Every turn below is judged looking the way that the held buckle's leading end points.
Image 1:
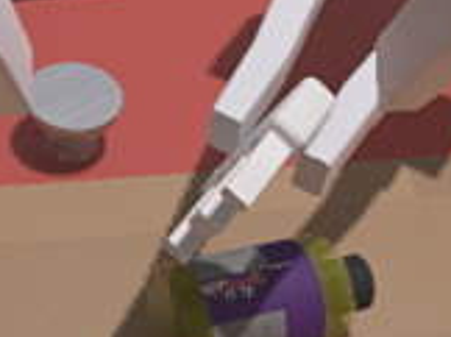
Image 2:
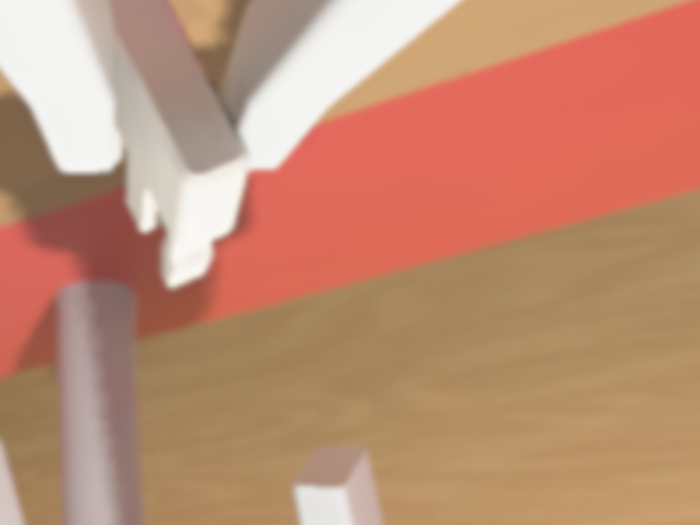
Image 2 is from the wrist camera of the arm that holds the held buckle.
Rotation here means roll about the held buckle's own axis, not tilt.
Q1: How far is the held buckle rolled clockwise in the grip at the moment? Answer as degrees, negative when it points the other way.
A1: -23.1

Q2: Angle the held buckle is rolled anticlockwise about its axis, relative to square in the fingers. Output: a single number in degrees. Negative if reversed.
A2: 23.1

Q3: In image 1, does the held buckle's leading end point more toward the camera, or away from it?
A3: toward
